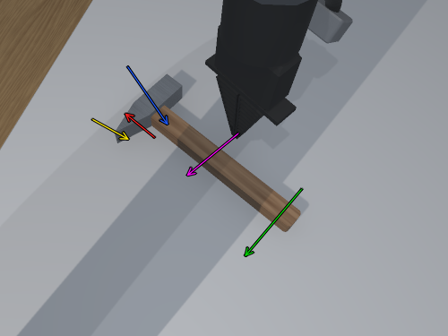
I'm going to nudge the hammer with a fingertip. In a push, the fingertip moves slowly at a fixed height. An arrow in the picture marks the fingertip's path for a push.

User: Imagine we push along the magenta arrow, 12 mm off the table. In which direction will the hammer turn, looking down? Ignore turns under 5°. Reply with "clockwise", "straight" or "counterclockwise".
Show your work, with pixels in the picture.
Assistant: The push goes from [238, 133] to [187, 175].
In the picture, it goes mostly left.
The center of mass is at [159, 112].
The push's line passes below the center of mass.
Pushing left, below the center of mass, turns it clockwise.
Answer: clockwise
